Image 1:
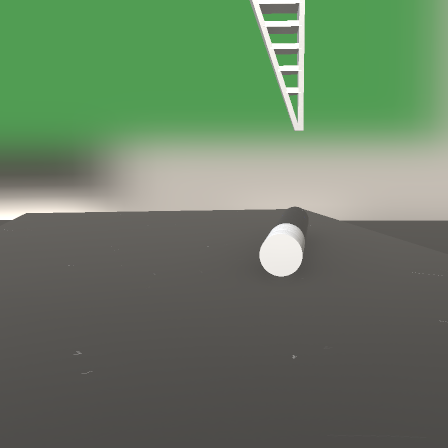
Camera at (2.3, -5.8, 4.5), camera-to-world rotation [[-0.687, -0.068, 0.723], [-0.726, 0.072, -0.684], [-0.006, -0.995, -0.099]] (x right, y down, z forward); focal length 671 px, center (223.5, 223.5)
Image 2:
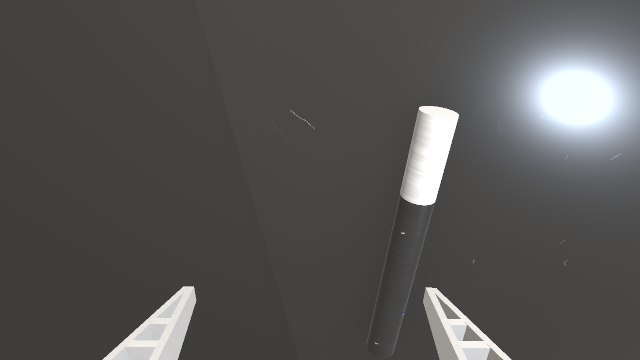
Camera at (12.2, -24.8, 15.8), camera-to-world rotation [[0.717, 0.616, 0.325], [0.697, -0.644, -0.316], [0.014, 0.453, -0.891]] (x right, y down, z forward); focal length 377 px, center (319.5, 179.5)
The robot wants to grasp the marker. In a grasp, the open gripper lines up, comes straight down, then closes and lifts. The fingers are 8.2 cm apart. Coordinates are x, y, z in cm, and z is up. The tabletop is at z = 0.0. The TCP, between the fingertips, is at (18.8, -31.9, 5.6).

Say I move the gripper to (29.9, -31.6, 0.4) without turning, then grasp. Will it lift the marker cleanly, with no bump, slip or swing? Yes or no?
No

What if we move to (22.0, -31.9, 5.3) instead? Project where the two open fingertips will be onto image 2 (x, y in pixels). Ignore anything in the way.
(264, 328) and (472, 329)

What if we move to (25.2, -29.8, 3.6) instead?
(355, 309) and (539, 309)

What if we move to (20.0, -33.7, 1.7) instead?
(216, 266) and (389, 267)

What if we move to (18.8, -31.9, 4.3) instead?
(204, 268) and (415, 269)
